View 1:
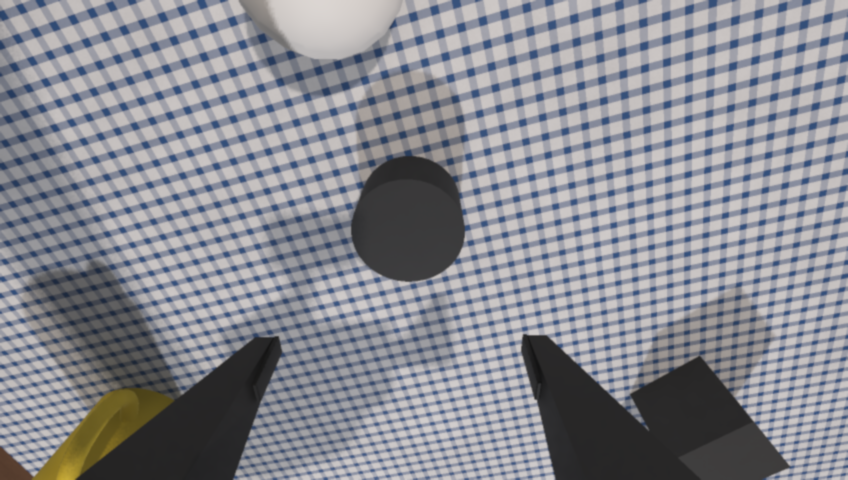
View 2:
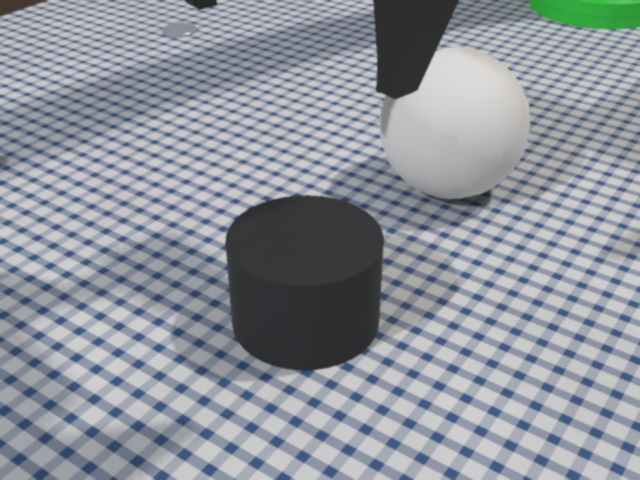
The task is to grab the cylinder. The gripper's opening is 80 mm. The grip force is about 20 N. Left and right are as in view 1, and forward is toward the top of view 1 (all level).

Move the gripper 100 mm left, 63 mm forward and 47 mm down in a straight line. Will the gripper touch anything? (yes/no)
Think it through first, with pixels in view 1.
Path of the gripper's tip: (400, 342) to (127, 120)
Height above the table: 106 mm to 60 mm
Nothing is in the way.
Answer: no
